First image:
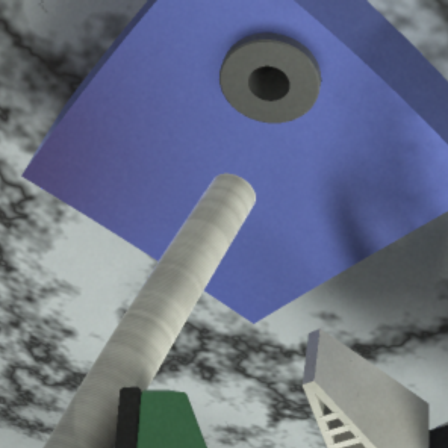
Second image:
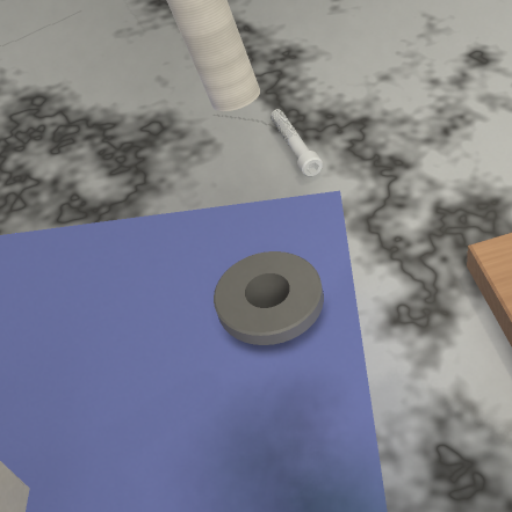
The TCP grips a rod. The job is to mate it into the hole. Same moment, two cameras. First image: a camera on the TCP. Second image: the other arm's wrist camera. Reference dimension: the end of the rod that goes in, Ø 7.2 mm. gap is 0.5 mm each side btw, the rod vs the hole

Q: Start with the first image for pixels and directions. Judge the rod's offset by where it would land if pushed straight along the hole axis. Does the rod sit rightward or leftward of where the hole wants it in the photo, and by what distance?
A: Leftward, 0.9 mm

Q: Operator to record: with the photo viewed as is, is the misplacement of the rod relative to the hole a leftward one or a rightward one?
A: Leftward

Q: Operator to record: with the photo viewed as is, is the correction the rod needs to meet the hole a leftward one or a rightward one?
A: Rightward

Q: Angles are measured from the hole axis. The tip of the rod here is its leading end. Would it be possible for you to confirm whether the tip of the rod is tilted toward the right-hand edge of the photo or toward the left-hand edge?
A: It is tilted toward the right-hand edge.

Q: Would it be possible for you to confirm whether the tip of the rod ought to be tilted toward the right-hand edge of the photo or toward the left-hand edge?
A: It ought to be tilted toward the left-hand edge.

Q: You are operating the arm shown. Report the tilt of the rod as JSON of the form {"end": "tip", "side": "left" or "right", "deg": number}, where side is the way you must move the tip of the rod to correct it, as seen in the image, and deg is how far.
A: {"end": "tip", "side": "left", "deg": 12}

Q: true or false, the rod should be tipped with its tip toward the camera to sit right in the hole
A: false

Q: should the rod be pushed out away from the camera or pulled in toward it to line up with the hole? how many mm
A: pushed out away from the camera, 3.8 mm

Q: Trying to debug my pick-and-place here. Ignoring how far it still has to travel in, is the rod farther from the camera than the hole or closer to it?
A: Closer

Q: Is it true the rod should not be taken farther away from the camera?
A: No
